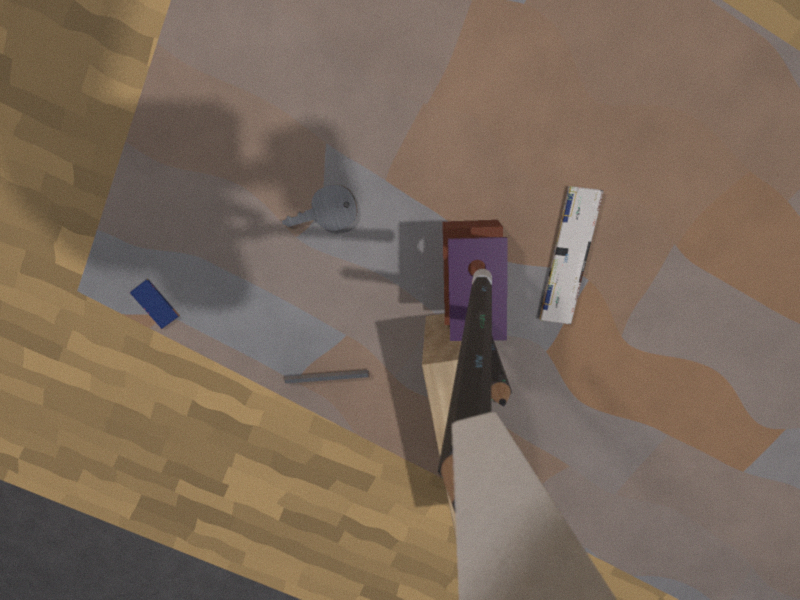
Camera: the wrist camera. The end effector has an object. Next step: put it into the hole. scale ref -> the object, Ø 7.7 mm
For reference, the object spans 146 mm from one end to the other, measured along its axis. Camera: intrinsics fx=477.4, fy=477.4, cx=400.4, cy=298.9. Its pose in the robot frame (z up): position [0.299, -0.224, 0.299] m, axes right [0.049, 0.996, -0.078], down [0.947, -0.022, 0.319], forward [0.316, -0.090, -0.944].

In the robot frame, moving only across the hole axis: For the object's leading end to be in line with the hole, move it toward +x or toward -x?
+x

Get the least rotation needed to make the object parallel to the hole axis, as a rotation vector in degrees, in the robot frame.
[-6, -2, -1]

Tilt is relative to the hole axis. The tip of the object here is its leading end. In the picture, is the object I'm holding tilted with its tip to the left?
No

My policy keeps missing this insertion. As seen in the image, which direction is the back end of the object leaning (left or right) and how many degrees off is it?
Left, 5.7 degrees

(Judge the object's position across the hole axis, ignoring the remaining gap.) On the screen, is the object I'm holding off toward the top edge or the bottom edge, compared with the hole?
top

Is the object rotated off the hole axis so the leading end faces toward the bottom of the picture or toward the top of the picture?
Up

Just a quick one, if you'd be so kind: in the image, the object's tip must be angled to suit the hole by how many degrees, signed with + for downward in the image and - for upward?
+2.1°

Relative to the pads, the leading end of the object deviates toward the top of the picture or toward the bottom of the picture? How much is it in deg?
Down, 1.6°
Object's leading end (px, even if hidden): (482, 277)
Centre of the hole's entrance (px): (477, 268)
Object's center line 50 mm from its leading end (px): (479, 310)
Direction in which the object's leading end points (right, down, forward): [0.18, -0.25, 0.95]

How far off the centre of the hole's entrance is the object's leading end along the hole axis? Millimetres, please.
Unclear when looking along the axis: probably 24 to 49 mm. A side view would settle it.
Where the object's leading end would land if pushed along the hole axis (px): (475, 263)
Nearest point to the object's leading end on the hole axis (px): (483, 283)
